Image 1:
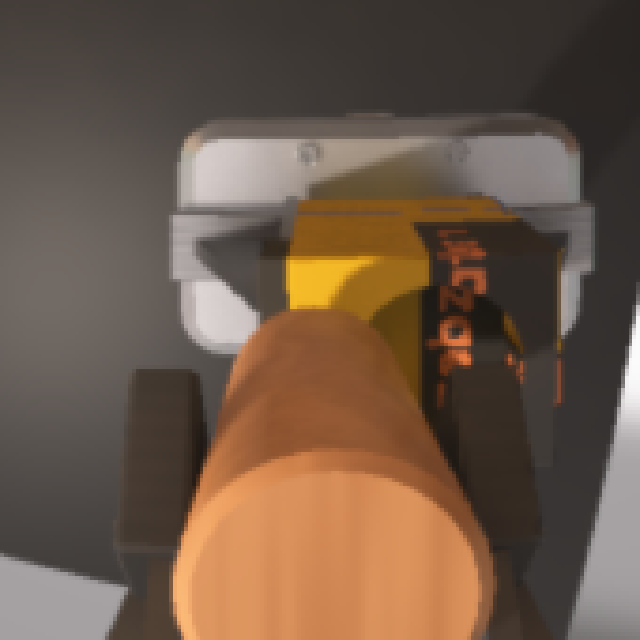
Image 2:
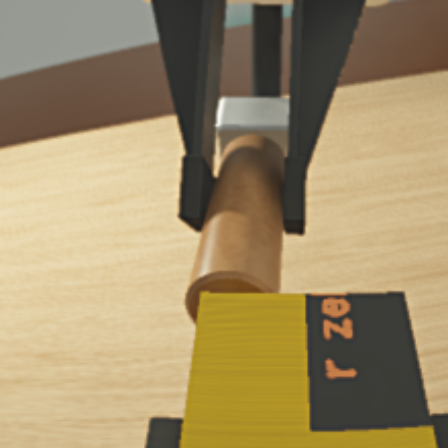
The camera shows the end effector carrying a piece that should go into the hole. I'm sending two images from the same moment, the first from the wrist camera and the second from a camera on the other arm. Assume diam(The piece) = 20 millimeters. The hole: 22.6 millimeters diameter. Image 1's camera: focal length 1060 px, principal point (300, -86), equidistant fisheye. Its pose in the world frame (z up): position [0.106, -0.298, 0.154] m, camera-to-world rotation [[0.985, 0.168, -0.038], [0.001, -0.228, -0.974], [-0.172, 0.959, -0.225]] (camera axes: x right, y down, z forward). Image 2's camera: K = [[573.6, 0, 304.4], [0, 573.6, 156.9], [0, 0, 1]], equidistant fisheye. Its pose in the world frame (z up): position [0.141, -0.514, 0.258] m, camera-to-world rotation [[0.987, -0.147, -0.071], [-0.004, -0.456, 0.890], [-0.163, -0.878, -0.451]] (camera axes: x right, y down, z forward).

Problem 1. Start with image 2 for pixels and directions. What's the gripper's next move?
Tilt the piece's back end 5° nearer to the camera, pivoting on its tip. Shift the piece 16 mm to the right and 2 mm nearer to the camera. Then slide it straight in.
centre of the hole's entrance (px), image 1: (438, 367)
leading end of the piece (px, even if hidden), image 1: (315, 384)
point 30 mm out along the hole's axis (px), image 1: (467, 447)
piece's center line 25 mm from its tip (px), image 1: (319, 437)
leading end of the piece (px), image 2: (231, 311)
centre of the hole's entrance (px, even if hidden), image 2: (309, 346)
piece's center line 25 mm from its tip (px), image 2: (241, 241)
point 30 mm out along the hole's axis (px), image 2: (305, 244)
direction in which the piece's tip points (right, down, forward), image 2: [0.00, 0.46, -0.89]
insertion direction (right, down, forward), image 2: [0.03, 0.54, -0.84]
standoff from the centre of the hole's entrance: 10 mm
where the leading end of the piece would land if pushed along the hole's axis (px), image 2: (227, 350)
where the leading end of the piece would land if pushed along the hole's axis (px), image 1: (315, 360)
